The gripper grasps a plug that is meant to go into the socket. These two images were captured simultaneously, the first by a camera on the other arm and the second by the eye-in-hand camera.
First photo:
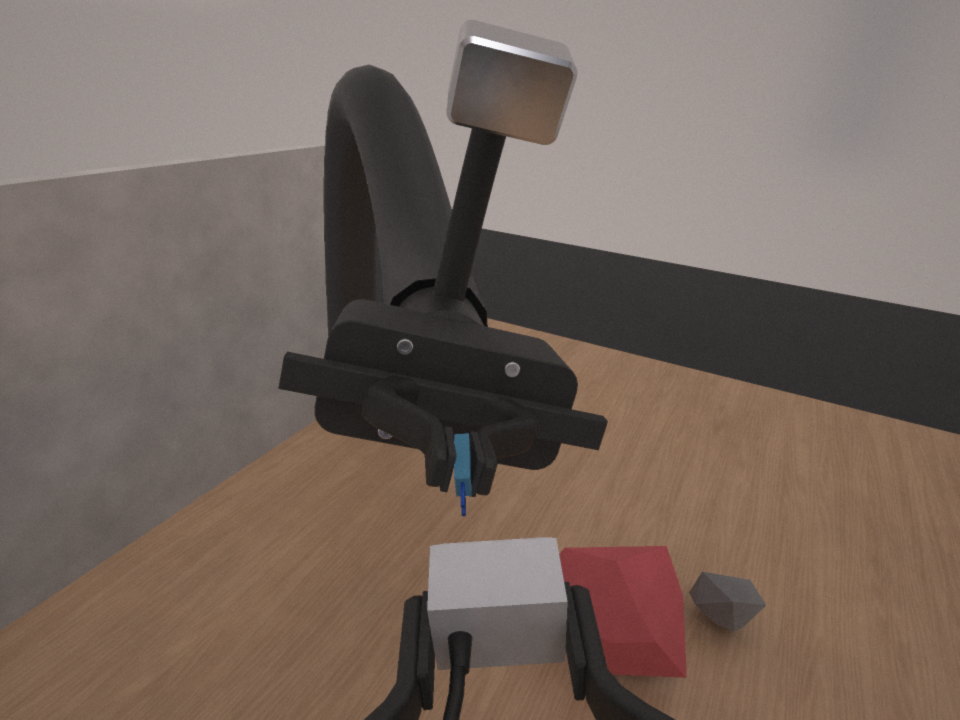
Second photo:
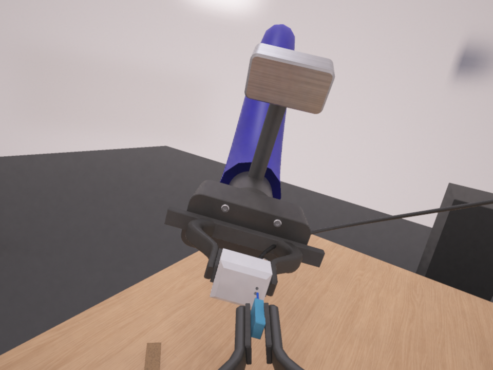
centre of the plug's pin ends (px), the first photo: [463, 510]
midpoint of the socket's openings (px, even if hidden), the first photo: [459, 564]
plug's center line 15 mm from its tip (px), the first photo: [462, 462]
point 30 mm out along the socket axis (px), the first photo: [459, 462]
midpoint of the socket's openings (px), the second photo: [256, 291]
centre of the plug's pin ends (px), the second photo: [256, 296]
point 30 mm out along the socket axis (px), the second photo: [257, 334]
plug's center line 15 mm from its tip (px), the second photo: [257, 318]
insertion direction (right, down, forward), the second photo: [0.01, -0.16, 0.99]
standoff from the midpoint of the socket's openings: 1.09 cm
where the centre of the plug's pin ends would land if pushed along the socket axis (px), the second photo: [256, 283]
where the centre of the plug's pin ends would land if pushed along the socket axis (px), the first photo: [463, 552]
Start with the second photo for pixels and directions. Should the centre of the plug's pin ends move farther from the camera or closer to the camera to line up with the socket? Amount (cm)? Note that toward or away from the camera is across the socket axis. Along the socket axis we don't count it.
0.38 cm farther
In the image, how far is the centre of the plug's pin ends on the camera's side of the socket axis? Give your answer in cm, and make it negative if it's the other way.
0.38
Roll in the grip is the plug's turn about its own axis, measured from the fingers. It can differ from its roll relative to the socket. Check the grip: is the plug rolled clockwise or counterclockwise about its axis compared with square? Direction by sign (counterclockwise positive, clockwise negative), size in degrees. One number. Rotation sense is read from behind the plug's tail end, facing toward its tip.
-19
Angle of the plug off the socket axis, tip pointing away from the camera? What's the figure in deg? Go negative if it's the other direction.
0
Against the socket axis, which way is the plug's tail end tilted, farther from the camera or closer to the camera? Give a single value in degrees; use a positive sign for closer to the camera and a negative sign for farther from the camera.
0
